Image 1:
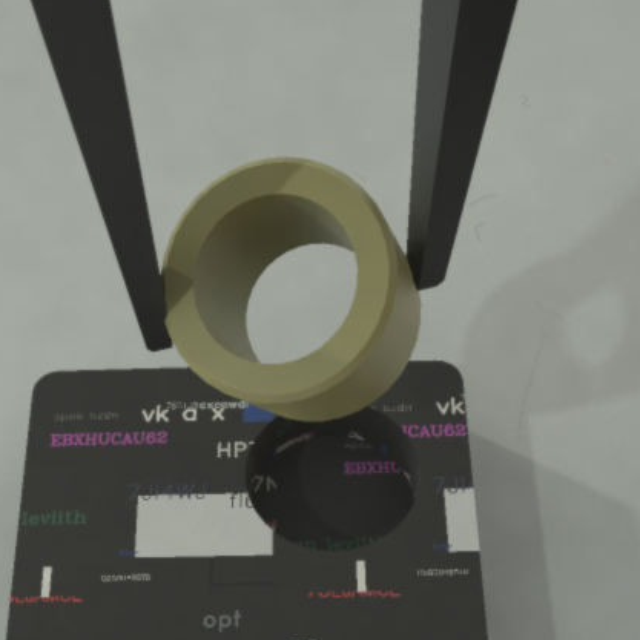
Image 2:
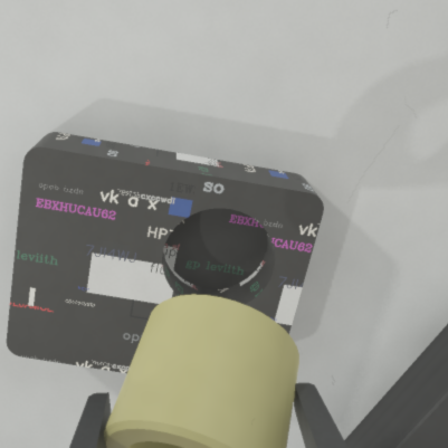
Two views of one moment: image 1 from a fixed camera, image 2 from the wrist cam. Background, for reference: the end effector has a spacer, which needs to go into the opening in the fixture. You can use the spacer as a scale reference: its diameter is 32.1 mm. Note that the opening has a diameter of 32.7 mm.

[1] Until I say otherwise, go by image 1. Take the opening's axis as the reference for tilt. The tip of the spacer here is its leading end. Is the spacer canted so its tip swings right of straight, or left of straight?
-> Right
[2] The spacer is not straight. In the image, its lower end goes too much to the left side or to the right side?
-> right
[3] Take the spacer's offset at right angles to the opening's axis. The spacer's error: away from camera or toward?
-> Away from the camera.
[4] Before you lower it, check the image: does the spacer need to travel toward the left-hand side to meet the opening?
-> No
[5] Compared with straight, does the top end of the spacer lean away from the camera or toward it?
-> toward
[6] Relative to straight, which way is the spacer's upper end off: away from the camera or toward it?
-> Its upper end is off toward the camera.
